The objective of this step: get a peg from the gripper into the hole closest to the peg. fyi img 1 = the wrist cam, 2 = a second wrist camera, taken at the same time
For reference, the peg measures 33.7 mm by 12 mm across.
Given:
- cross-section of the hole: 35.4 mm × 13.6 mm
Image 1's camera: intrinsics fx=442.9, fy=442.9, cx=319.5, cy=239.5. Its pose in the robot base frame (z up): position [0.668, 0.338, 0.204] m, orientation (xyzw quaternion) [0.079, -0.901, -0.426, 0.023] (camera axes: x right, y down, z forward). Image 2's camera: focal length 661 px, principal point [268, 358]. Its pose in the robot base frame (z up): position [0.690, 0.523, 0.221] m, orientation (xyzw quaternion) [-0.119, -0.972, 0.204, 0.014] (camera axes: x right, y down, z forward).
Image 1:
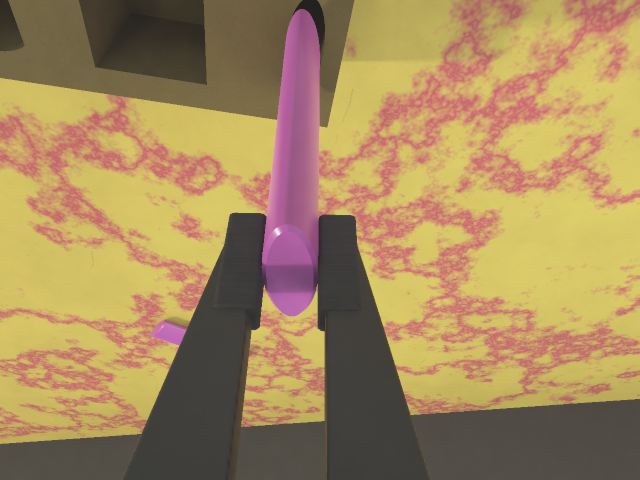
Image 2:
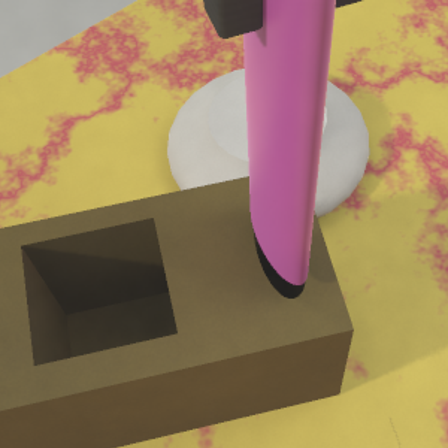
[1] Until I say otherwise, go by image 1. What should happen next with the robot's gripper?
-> Roll the peg 8° clockwise, as seen from its back end. Then guide it straight in.
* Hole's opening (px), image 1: [304, 49]
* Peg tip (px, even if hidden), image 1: [302, 58]
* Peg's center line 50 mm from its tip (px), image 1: [297, 150]
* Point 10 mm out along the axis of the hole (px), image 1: [302, 63]
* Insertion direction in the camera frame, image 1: [0.03, -0.77, 0.64]
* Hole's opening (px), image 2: [279, 248]
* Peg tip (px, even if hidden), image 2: [278, 239]
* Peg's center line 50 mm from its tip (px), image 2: [281, 111]
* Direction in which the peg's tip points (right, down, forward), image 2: [0.00, 0.41, 0.91]
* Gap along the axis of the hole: 5 mm
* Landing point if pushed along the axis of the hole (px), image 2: [278, 249]
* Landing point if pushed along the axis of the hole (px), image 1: [303, 50]

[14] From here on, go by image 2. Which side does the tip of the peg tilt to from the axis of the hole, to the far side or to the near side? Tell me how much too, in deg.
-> 0°
